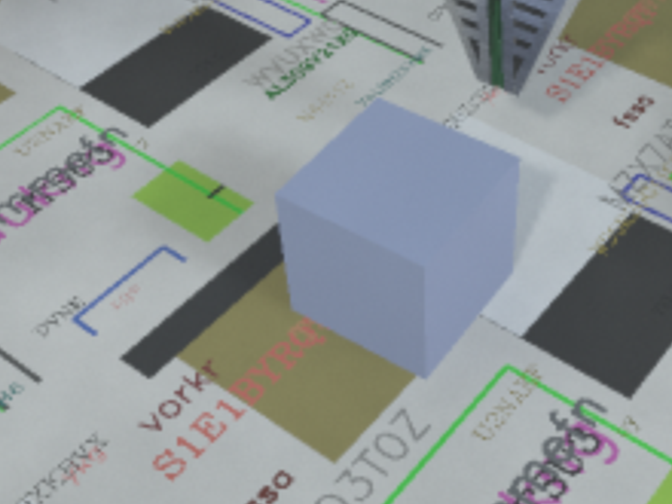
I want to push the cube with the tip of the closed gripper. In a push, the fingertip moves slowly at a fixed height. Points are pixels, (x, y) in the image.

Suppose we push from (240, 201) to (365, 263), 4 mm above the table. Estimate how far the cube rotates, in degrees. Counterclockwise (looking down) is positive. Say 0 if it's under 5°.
0
